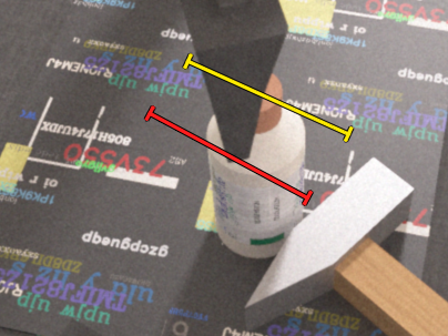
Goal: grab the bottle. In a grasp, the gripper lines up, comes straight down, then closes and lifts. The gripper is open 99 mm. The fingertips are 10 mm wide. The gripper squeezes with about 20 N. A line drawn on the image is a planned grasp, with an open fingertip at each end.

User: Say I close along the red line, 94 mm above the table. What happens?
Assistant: It slips out as the fingers close.
